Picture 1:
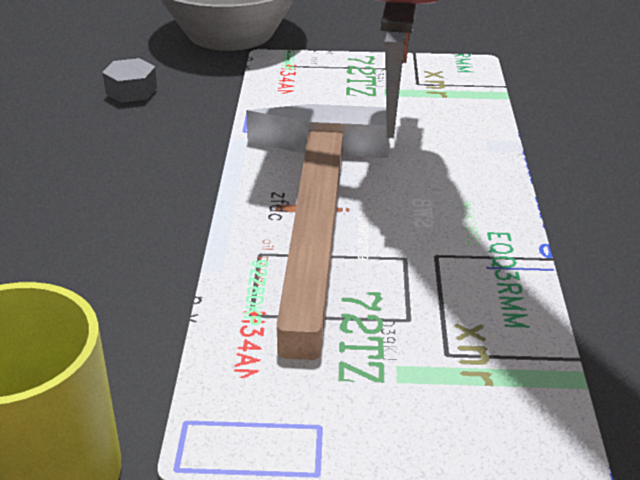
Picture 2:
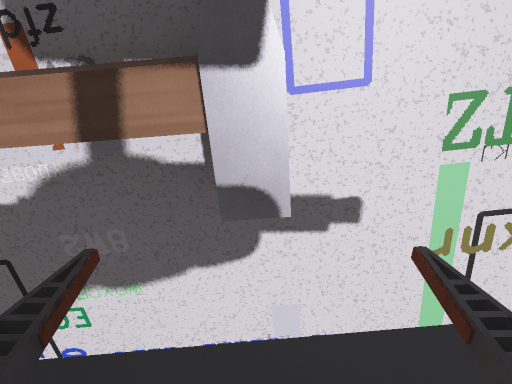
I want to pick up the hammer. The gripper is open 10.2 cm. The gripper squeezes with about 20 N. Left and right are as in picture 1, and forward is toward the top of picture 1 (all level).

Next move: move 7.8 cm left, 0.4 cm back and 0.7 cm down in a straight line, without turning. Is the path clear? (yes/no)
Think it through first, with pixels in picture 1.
Path of the gripper's tip: [397, 96] to [279, 108]
Height above the table: 4.0 cm to 3.3 cm
Nothing is in the way.
Answer: yes
